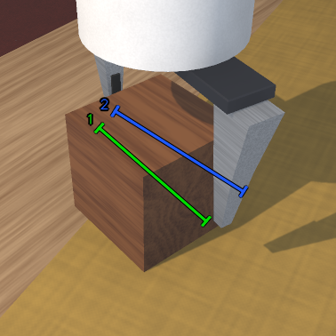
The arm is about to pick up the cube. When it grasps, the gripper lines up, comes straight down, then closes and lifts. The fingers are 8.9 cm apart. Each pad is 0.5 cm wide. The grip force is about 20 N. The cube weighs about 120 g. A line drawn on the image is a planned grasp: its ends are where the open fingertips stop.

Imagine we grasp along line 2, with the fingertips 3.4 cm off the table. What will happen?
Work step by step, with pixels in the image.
Open fingertips: (115, 111) and (243, 191)
Way in: clear.
The fingers overlap it by 2.4 cm from their tips.
Width at the pads: 5.7 cm
Once gripped, the pads press on it head-on.
Weight: about 120 g
Center of mass: (152, 168), 1.5 cm horizontally from the middle of where it's gripped
The pads can hold that.
Answer: It's held firmly, and lifts cleanly.
